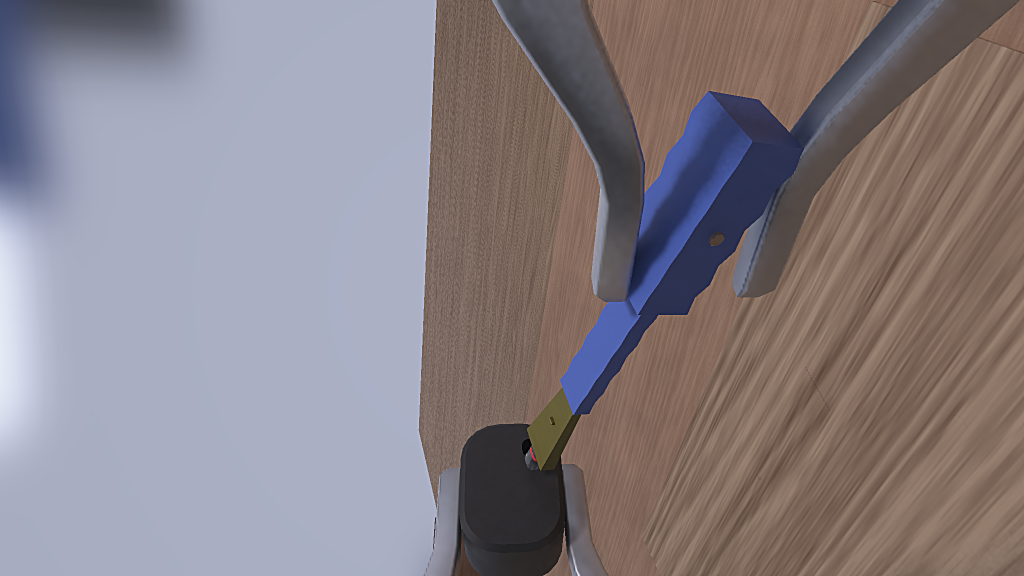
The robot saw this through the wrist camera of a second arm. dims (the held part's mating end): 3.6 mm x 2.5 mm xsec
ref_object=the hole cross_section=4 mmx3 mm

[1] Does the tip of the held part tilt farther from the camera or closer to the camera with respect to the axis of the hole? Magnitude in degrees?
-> 3° closer
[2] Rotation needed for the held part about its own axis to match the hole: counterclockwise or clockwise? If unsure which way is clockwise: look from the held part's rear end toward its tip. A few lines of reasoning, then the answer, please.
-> Across its tip, its midline runs from [528, 454] to [534, 470]
Matched to the hole, that would run from [530, 454] to [531, 470]
So it's rolled about 14° counterclockwise
So: clockwise
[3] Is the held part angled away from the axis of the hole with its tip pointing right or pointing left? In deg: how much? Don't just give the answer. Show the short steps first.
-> Tip at [531, 462]
50 mm back along its center line: [644, 289]
If it were straight, that would be at [532, 287]
The difference has a component of 113.7 px right
At about 7.06 px/mm, that's 113.7 / 7.06 = 16.1 mm
Its rear end leans asin(16.1 / 50) = 19° that way, so its tip points left
So: 19° left
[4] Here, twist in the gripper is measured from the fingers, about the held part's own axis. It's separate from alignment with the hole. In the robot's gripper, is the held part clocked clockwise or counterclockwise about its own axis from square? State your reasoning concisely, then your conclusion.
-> Across its tip, its midline runs from [528, 454] to [534, 470]
Square in the fingers, that would run from [530, 454] to [531, 470]
So it's rolled about 15° counterclockwise
So: counterclockwise
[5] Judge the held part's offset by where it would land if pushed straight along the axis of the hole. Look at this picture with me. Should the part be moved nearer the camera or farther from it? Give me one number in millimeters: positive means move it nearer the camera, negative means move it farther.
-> -4.5 mm
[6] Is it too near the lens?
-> Yes
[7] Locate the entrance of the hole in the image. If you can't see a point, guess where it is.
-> [529, 447]
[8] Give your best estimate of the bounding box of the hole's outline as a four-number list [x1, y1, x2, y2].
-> [522, 438, 536, 456]
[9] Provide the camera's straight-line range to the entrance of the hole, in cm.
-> 13.4 cm
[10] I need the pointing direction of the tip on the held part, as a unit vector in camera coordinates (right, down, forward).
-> [-0.30, 0.68, 0.67]
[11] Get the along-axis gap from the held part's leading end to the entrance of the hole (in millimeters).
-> 2.4
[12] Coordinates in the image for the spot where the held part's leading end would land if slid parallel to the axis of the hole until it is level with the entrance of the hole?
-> [531, 468]
